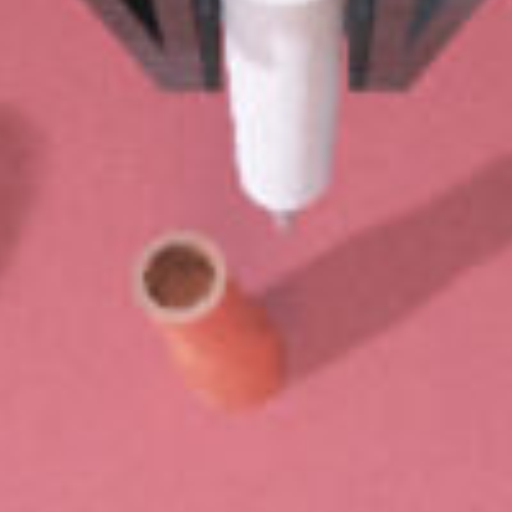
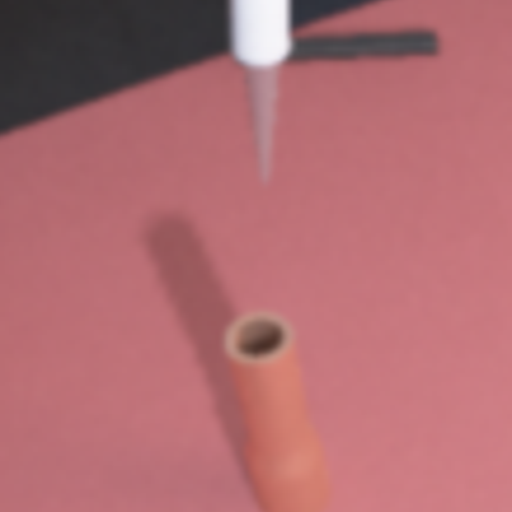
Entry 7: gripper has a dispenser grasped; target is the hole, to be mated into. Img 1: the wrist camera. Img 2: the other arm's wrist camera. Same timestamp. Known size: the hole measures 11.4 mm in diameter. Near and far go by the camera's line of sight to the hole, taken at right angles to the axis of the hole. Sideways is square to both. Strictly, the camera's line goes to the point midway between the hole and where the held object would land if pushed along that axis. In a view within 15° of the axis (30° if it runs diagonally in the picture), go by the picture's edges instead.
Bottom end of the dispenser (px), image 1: (285, 226)
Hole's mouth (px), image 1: (179, 276)
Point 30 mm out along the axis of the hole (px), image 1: (141, 220)
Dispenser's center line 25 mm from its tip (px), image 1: (285, 183)
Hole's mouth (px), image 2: (258, 338)
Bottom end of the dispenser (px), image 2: (264, 181)
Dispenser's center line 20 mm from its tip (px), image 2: (261, 104)
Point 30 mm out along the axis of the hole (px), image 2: (238, 243)
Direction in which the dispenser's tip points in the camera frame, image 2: [-0.04, 0.83, 0.56]
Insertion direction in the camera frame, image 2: [0.04, 0.76, 0.65]
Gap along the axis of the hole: 29 mm
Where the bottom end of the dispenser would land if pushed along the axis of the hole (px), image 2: (280, 272)
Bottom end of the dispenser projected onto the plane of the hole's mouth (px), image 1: (307, 280)
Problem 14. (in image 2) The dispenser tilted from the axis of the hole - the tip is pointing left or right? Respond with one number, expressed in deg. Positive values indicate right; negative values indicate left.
-6
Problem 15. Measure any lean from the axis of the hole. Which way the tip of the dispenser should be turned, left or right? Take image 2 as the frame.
It should be turned to the right.
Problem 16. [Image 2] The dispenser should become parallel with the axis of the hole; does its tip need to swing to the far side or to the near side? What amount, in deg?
Far side, 5°
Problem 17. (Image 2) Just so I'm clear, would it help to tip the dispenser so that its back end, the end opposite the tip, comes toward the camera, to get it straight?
Yes
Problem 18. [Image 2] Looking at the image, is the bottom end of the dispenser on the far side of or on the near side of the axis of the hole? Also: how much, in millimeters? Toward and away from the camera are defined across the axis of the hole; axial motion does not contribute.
Far side, 19 mm
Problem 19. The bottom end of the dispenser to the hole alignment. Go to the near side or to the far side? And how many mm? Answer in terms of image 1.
Far side, 11 mm
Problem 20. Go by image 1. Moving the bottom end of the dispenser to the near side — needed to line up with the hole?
No
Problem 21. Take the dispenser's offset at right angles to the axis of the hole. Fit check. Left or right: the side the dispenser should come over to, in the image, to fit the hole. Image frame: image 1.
Left
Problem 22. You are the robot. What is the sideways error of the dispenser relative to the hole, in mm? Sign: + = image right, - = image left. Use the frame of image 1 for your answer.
+18 mm
